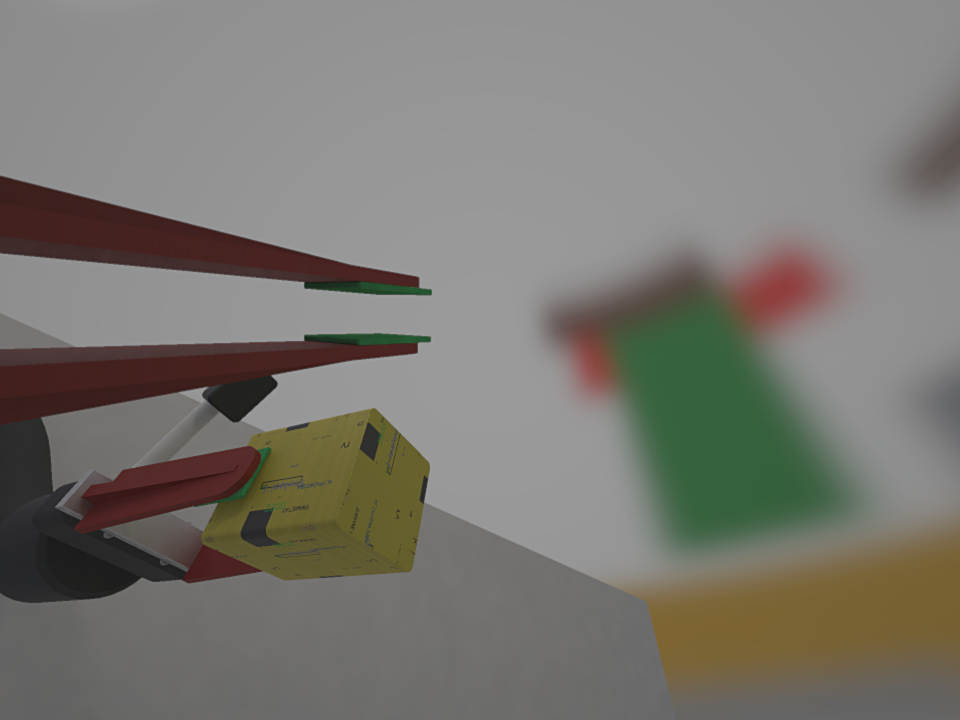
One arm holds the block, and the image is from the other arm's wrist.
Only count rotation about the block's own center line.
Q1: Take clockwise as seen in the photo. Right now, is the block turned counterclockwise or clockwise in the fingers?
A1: counterclockwise
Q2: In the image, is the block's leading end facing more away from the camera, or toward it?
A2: toward
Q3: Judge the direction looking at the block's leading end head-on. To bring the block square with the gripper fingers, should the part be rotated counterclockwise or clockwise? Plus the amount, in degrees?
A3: clockwise, 5°
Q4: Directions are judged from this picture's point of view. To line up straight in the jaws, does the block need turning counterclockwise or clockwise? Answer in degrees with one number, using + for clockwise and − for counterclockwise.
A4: 5
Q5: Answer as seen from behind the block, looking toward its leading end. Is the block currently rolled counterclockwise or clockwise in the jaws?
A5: clockwise
